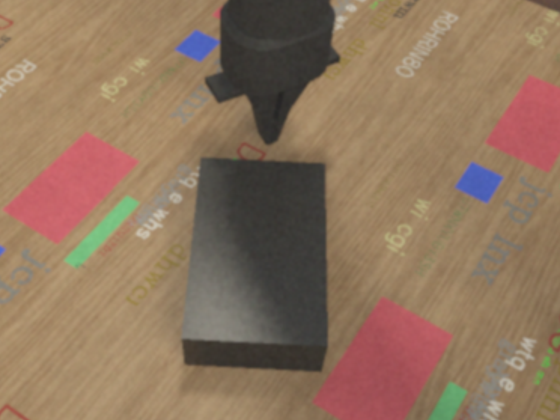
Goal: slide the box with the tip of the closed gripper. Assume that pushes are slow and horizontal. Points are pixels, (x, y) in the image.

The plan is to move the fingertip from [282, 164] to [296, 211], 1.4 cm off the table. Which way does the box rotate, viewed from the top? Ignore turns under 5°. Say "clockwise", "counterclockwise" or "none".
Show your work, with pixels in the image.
In the image, it goes mostly down.
The center of mass is at [258, 259]. Projected to the push's height, it's at [257, 263].
The push's line passes right of the center of mass.
Pushing down, right of the center of mass, turns it clockwise.
Answer: clockwise
